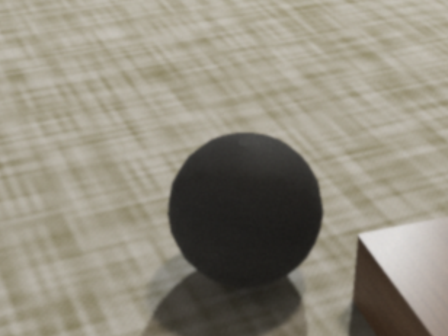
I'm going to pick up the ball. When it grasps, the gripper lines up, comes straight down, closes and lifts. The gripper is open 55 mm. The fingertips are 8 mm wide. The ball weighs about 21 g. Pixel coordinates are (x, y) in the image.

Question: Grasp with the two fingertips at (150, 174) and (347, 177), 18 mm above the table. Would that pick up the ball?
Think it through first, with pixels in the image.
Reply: Way in: clear.
The fingers overlap it by 14 mm from their tips.
They only catch its edge, so the first finger pushes it aside.
Answer: No
